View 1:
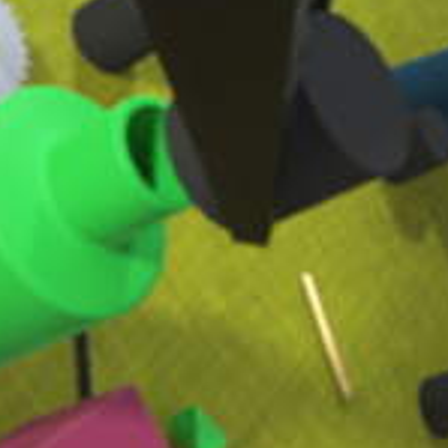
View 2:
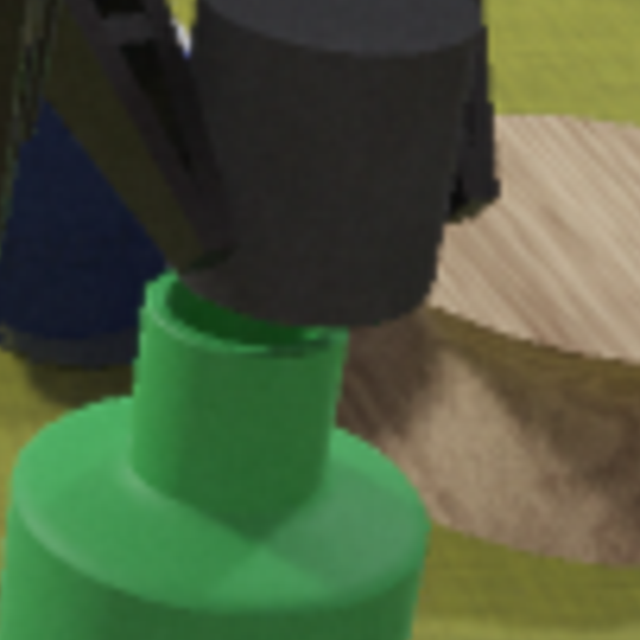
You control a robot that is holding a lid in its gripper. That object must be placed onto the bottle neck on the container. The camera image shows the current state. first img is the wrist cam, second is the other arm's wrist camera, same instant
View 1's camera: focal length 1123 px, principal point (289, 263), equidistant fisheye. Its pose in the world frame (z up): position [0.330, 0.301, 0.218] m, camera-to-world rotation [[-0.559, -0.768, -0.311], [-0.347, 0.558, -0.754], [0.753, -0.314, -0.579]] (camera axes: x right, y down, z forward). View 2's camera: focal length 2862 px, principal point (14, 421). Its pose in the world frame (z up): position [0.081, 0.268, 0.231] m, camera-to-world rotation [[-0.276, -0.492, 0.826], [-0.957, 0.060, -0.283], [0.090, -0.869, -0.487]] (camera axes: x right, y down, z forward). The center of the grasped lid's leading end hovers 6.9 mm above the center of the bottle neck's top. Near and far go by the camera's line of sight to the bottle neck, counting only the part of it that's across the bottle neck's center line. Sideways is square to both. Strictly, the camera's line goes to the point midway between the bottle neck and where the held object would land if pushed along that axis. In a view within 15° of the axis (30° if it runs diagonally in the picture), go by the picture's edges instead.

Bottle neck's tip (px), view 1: (163, 151)
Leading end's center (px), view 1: (222, 158)
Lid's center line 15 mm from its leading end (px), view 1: (298, 119)
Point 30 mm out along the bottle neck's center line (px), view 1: (315, 69)
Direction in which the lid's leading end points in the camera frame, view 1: [-0.75, 0.31, 0.58]
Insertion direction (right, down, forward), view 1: [-0.75, 0.31, 0.58]
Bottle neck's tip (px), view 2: (248, 306)
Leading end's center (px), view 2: (298, 266)
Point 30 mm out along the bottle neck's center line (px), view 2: (292, 1)
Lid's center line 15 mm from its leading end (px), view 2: (321, 112)
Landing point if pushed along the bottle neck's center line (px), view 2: (287, 334)
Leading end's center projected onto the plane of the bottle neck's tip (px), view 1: (190, 174)
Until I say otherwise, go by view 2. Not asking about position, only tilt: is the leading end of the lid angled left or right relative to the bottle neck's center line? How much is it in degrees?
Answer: 0.0°
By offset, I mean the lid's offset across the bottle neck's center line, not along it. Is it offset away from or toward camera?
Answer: Toward
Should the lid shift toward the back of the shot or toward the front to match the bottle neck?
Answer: Toward the back
